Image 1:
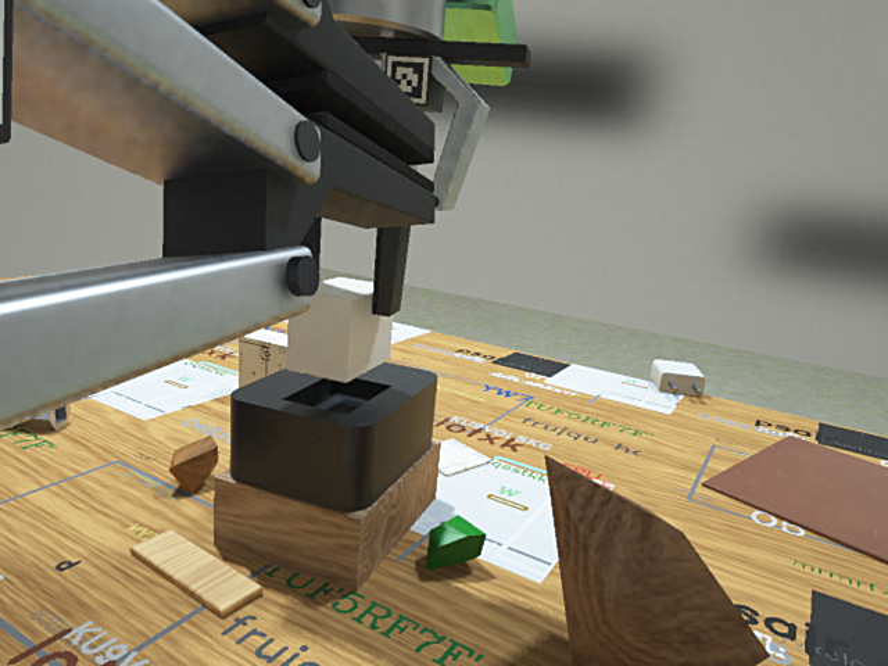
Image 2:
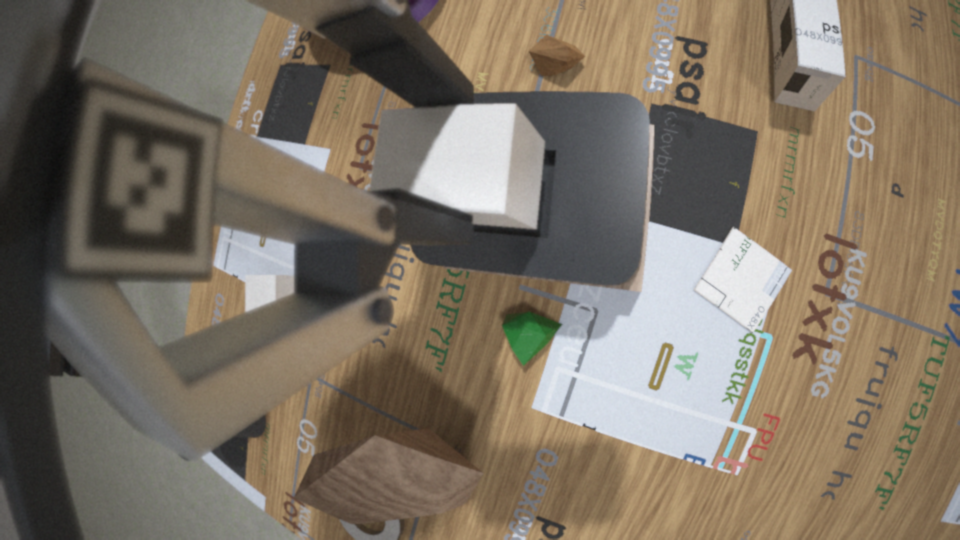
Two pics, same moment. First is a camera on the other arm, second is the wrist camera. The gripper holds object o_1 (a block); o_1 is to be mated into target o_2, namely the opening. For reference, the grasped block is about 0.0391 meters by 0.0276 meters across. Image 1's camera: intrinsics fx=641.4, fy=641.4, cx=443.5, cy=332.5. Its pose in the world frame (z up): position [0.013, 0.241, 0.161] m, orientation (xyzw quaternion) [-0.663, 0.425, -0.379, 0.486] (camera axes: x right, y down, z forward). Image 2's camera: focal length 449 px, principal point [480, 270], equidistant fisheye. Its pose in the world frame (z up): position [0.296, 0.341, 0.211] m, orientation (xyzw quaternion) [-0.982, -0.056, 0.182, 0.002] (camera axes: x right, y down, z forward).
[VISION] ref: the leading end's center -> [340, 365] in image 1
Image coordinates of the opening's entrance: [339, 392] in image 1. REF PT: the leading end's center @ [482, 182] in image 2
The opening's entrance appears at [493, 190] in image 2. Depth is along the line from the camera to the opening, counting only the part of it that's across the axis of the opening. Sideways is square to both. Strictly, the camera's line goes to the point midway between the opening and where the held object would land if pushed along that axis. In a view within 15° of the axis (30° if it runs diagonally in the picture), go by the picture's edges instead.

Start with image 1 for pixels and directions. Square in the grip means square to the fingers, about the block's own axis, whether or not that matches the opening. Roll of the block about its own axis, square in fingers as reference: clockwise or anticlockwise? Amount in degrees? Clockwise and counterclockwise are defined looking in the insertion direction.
6.7° clockwise
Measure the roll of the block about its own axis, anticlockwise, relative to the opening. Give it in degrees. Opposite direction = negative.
0.0
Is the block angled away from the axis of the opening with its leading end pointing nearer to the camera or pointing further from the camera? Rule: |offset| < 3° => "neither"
neither
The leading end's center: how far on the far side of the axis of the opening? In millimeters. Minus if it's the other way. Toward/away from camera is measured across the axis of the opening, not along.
0.4
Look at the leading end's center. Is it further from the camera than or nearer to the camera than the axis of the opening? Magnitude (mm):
0.4 mm further
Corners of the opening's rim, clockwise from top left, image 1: [281, 399], [333, 373], [392, 385], [346, 414]
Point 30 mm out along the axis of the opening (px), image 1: [343, 323]
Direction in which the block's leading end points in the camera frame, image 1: [-0.09, 0.97, 0.24]
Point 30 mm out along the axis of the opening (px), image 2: [458, 170]
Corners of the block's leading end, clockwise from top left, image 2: [434, 143], [542, 144], [534, 226], [425, 218]
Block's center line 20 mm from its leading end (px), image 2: [457, 167]
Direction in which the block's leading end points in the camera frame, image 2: [0.35, 0.02, 0.93]
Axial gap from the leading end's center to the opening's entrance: 11.9 mm
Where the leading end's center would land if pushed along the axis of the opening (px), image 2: [494, 189]
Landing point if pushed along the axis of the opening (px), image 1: [339, 391]
